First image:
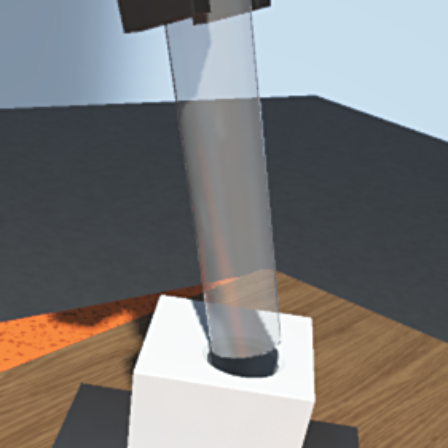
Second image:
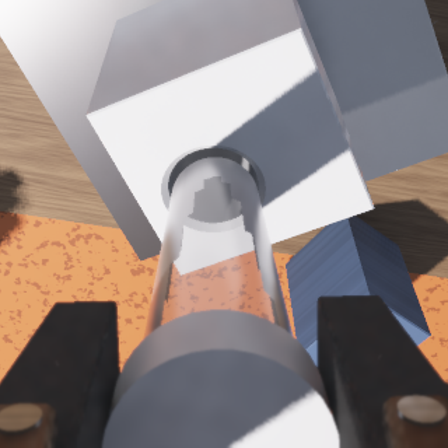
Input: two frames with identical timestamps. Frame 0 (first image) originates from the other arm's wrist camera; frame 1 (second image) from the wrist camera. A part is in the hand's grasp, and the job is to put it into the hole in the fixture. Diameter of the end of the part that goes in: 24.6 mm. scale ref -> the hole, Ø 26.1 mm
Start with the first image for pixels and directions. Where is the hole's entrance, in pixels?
(243, 356)
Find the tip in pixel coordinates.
(246, 347)
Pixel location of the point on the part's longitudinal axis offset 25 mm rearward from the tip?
(238, 275)
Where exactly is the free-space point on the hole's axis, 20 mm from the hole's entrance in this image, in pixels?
(254, 303)
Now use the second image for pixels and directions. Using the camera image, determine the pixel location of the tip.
(215, 198)
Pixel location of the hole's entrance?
(213, 190)
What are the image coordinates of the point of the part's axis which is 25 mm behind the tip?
(215, 227)
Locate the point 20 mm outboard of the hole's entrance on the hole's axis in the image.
(213, 233)
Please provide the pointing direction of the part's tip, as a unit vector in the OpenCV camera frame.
[0.00, -0.16, 0.99]
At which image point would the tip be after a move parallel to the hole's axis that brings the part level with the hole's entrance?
(214, 191)
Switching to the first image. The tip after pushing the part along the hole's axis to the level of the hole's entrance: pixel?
(245, 356)
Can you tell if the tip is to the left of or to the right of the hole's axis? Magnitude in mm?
0.5 mm right
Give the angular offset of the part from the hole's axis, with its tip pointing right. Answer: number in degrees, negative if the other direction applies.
17.4
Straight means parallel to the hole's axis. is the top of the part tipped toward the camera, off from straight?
no
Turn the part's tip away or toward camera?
away
